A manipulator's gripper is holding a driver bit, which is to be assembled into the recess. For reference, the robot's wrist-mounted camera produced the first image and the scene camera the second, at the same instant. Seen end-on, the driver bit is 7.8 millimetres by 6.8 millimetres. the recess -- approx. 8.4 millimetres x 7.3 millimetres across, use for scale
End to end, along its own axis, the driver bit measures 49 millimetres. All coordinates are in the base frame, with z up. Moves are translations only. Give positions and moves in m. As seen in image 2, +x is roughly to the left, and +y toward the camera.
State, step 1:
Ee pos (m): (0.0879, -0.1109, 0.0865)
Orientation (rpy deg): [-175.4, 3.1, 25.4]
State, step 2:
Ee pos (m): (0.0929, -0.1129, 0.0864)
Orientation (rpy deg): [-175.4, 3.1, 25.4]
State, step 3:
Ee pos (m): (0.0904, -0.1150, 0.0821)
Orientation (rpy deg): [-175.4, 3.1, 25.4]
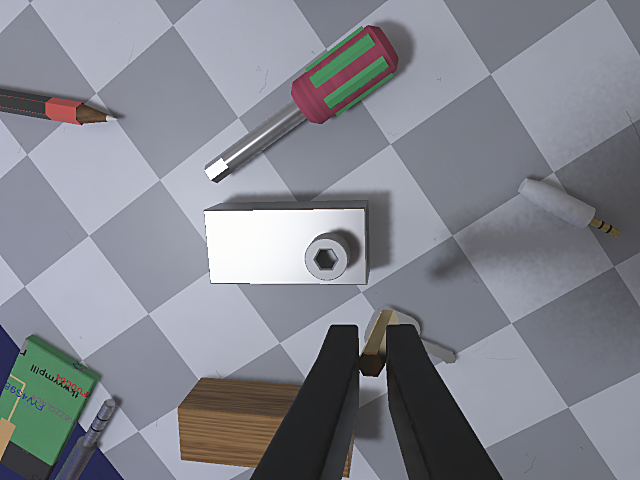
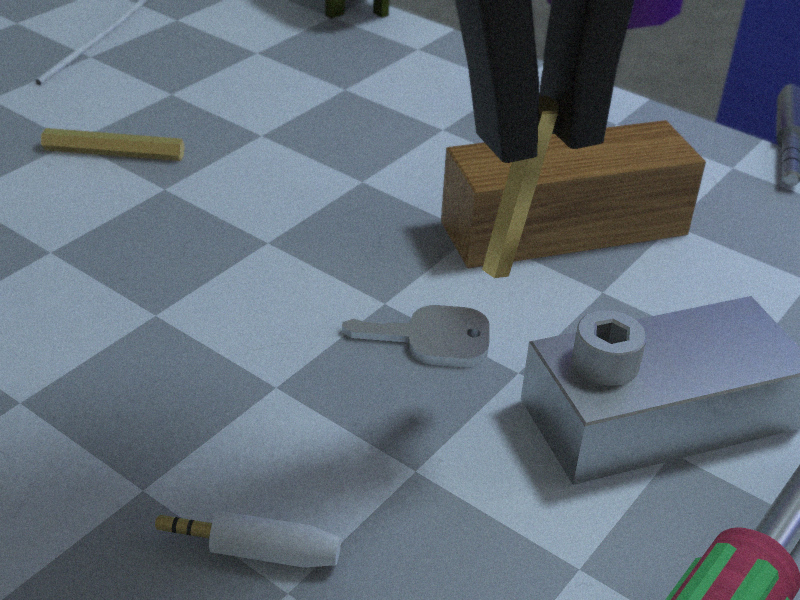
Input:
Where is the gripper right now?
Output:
(0.0904, -0.1150, 0.0821)
